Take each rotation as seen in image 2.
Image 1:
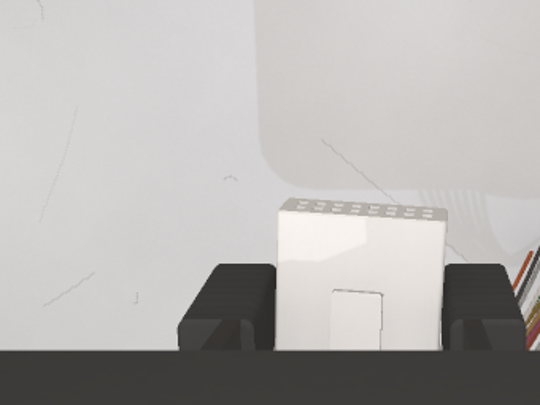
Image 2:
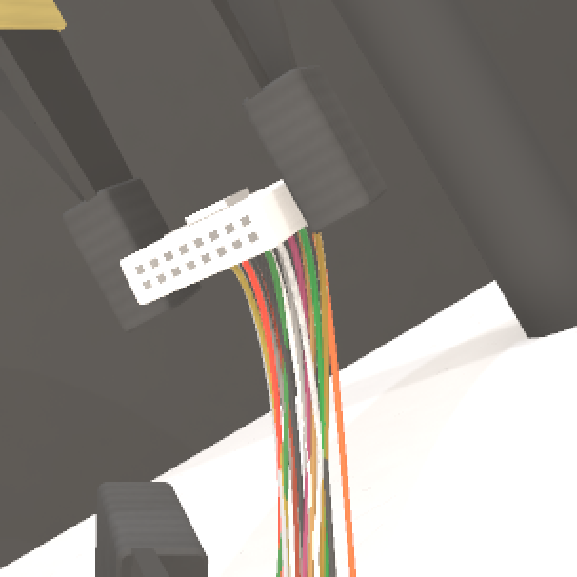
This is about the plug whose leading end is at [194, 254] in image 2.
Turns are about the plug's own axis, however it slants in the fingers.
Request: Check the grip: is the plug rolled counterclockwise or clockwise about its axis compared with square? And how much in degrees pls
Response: 4 degrees clockwise
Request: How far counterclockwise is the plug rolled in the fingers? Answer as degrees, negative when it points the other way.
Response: -4
